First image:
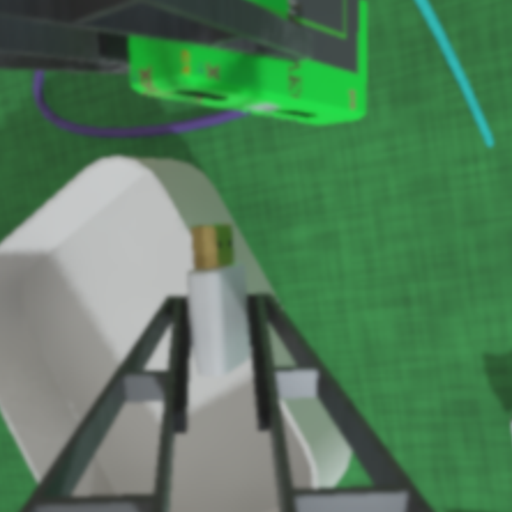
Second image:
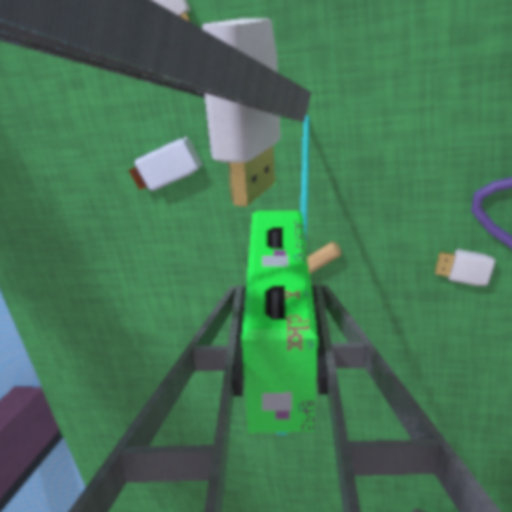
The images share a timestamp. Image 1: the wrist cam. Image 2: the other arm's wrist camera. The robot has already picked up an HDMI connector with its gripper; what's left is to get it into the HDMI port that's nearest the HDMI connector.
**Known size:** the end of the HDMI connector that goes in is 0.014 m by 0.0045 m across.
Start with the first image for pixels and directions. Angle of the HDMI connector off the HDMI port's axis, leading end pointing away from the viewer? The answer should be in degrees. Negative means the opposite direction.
0

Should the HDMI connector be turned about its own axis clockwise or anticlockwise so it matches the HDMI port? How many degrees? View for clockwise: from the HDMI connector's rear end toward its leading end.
anticlockwise, 22°

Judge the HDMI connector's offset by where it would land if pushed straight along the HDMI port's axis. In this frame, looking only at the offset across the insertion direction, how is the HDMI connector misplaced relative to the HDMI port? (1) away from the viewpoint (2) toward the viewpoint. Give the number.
2

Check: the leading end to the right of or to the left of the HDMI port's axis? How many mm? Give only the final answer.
right, 2 mm

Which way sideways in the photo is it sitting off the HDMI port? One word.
right

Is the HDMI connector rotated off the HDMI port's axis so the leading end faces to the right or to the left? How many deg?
left, 3°

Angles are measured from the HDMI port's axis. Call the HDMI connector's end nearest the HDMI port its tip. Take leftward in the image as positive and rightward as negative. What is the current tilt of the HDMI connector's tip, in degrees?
3°
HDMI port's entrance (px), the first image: [203, 95]
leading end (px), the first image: [213, 224]
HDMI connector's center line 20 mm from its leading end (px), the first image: [220, 317]
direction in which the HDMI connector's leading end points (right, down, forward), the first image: [-0.07, -0.99, -0.13]
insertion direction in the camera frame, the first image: [-0.02, -0.99, -0.13]
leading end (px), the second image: [251, 194]
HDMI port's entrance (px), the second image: [275, 301]
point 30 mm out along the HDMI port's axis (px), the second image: [272, 176]
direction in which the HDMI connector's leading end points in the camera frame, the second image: [0.03, 0.87, 0.49]
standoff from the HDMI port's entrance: 27 mm
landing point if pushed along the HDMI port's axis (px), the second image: [256, 307]
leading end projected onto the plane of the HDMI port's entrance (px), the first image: [210, 91]

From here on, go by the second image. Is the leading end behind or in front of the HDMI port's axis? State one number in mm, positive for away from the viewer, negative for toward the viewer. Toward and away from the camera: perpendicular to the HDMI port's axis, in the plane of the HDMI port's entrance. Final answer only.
-2
